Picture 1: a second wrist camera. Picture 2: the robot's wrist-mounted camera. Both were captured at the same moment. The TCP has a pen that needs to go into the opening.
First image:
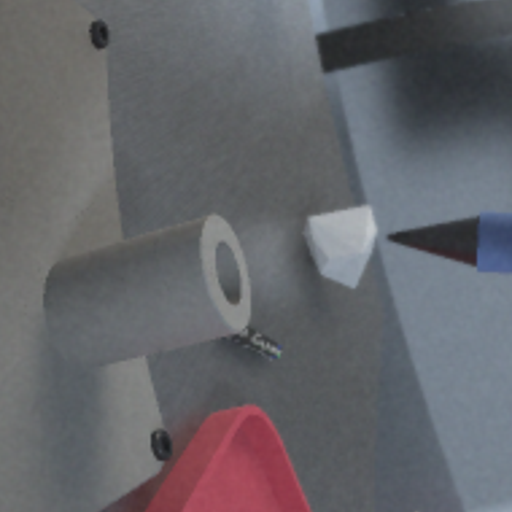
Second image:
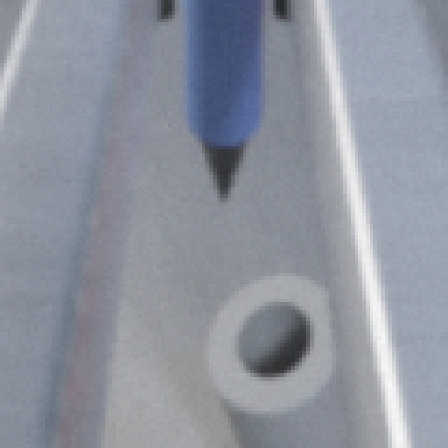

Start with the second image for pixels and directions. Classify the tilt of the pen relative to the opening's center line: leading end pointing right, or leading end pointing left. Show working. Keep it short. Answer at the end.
Leading end at (223, 197)
30 mm back along its center line: (223, 34)
If it were straight, that would be at (163, 36)
The difference has a component of 57.3 px right
At about 7.79 px/mm, that's 57.3 / 7.79 = 7.4 mm
Its back end leans asin(7.4 / 30) = 14° that way, so its leading end points left
So: left
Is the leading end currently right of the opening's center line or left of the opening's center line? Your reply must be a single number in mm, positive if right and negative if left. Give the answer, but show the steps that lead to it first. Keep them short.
Leading end at (223, 197), opening at (274, 339)
Gap along the axis ≈ 29.9 mm
Pushed straight in, it lands at (277, 338)
Its miss has a component of 3.0 px right
Scale that way ≈ 6.89 px/mm
Offset = 3.0 / 6.89 = 0.4 mm
So: 0.4
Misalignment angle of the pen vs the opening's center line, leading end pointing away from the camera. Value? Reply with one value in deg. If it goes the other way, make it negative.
6
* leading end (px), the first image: (387, 237)
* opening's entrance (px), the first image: (228, 273)
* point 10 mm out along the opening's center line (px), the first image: (279, 260)
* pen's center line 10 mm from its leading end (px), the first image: (444, 239)
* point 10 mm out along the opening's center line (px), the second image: (257, 294)
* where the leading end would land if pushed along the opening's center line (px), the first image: (229, 275)
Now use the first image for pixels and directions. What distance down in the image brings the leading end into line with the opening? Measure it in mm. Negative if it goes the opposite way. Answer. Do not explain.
-0.4
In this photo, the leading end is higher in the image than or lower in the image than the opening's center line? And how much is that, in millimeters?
0.4 mm lower
